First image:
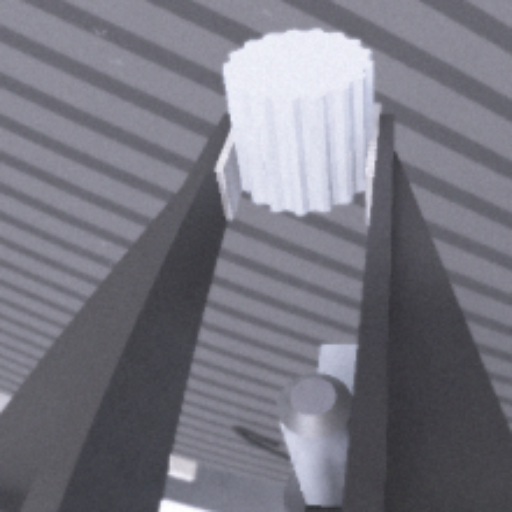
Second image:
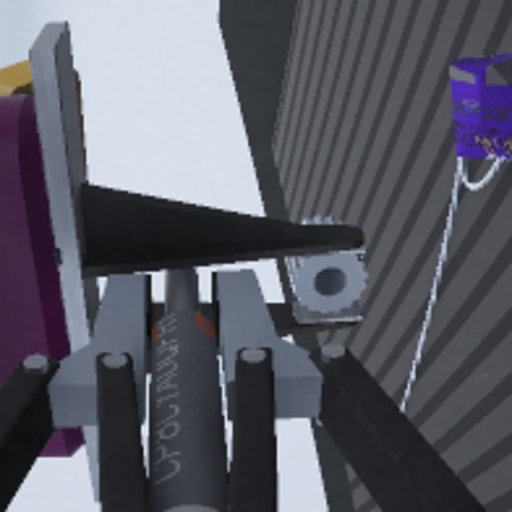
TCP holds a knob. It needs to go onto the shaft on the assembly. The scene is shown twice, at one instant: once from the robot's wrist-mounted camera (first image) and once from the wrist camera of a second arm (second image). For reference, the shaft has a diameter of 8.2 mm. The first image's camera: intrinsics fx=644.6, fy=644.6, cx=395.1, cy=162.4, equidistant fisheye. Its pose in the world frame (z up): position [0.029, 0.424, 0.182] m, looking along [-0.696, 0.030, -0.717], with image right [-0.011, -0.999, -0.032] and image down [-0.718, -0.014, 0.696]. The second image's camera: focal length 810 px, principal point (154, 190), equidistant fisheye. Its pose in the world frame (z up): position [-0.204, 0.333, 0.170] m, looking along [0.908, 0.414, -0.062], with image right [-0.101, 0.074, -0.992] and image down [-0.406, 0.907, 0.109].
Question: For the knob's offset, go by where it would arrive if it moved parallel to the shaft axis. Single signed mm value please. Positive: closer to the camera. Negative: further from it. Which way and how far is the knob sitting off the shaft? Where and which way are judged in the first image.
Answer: -37.6
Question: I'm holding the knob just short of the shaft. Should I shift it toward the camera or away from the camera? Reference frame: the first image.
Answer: I should shift it toward the camera.
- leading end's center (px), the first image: (306, 170)
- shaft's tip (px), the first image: (313, 396)
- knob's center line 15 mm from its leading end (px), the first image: (299, 79)
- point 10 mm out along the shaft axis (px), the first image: (301, 339)
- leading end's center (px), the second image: (330, 281)
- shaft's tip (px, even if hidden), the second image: (181, 273)
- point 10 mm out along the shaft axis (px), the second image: (180, 253)
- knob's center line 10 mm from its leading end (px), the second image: (323, 261)
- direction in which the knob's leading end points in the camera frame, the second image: [-0.02, 0.43, -0.90]
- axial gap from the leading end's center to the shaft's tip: 0.3 mm
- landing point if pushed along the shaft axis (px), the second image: (330, 282)
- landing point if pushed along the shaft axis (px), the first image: (306, 171)
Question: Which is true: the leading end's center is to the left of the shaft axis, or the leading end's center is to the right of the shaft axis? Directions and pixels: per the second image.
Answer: right
